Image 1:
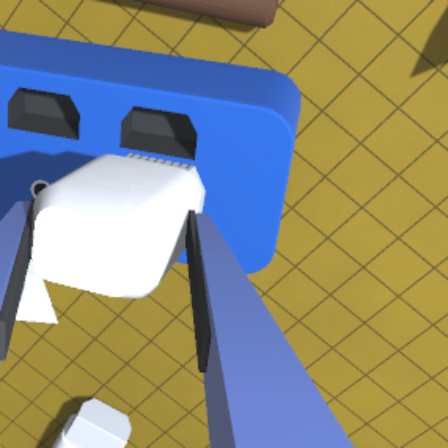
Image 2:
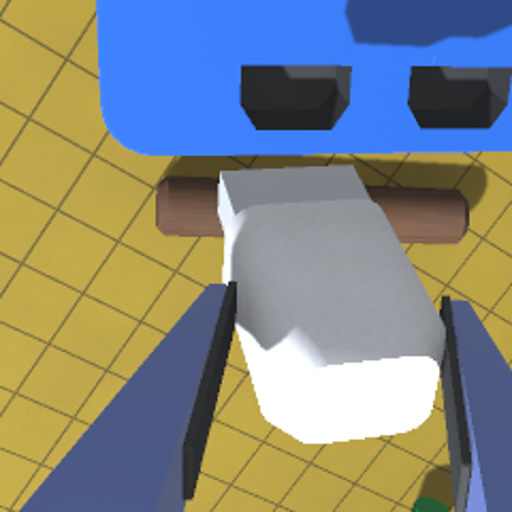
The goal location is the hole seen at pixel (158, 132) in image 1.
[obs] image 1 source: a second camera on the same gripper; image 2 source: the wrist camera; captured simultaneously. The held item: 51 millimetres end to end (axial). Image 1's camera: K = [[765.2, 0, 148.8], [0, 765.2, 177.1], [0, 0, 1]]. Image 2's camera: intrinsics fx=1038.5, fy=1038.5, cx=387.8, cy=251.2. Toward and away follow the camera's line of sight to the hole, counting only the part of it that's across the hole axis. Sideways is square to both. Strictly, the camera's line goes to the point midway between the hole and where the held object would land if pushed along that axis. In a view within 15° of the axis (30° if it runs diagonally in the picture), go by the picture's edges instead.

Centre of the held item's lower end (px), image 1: (158, 186)
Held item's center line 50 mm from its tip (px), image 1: (85, 250)
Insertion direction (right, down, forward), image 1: [0.24, -0.42, 0.88]
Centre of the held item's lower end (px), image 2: (284, 201)
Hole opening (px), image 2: (295, 98)
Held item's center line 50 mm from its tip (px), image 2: (365, 397)
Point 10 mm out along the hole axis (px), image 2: (304, 112)
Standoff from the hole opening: 45 mm
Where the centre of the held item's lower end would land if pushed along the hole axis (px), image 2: (248, 121)
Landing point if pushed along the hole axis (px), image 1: (192, 121)
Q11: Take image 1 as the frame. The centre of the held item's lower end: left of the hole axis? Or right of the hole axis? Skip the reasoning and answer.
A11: Right
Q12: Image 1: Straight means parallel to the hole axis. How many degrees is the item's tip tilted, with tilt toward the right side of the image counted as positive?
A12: 8°
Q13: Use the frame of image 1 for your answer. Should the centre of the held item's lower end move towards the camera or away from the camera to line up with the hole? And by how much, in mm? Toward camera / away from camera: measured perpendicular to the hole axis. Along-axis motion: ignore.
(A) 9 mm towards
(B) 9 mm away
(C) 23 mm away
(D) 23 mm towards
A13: B
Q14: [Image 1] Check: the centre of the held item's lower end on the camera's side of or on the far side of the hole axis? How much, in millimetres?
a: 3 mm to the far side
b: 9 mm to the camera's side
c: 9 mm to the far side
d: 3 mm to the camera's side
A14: b
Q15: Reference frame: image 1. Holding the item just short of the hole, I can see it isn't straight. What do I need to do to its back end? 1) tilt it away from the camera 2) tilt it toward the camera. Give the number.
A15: 1
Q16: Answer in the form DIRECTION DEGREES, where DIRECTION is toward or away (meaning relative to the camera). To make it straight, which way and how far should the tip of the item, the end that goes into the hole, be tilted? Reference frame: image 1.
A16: toward 9
